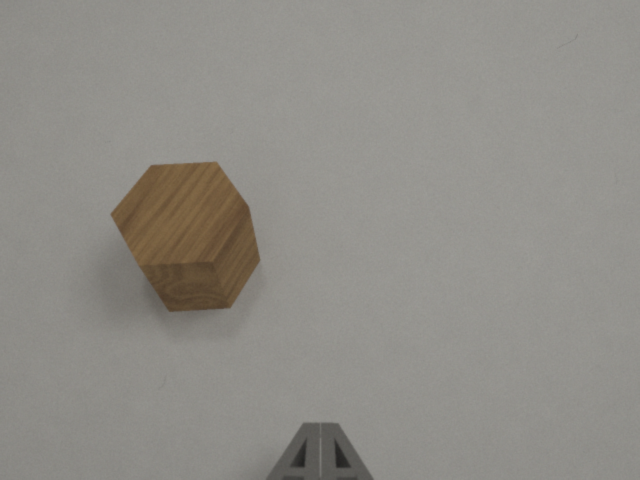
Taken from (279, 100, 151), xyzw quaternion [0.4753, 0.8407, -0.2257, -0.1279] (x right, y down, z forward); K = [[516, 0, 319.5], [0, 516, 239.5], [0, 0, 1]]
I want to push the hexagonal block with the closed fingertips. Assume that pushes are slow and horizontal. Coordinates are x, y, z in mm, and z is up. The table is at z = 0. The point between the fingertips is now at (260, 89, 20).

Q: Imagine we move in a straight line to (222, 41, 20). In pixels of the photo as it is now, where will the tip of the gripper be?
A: (245, 231)

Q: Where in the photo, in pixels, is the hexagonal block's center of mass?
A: (192, 239)

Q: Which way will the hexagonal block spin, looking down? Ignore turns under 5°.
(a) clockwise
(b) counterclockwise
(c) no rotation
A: b
